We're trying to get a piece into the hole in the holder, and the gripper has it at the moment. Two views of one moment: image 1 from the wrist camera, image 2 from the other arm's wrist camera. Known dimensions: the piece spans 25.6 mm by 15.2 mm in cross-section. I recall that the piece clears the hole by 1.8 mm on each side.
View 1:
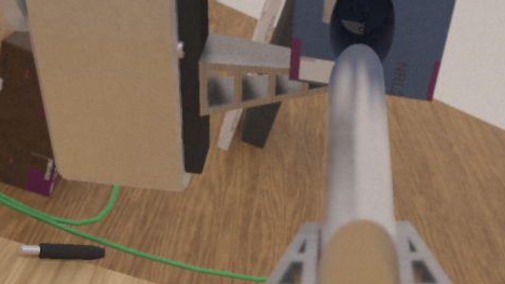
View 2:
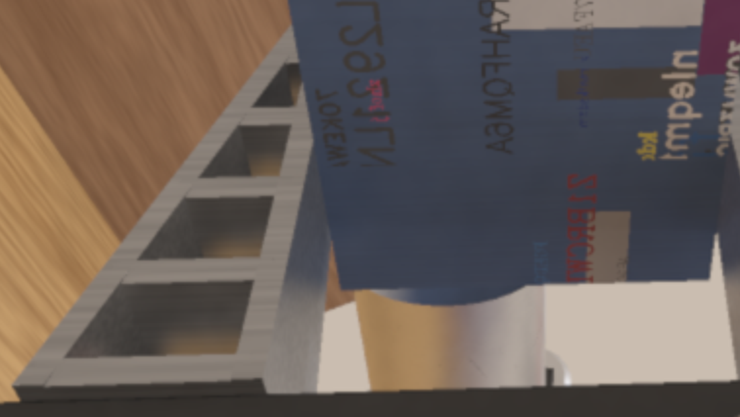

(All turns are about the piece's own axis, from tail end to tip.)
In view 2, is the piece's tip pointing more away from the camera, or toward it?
Toward
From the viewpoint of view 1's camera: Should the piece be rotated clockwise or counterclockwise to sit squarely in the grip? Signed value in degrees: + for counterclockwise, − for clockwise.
7
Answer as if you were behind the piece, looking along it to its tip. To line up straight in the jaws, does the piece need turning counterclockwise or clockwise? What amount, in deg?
7 degrees counterclockwise
